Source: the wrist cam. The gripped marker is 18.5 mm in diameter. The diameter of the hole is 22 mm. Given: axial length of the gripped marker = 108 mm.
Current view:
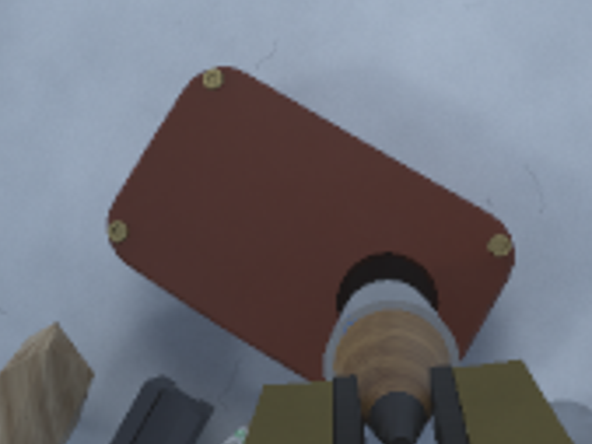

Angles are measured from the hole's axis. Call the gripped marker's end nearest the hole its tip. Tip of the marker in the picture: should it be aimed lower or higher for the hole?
lower

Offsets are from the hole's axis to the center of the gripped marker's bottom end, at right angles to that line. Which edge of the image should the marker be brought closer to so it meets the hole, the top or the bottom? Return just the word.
top
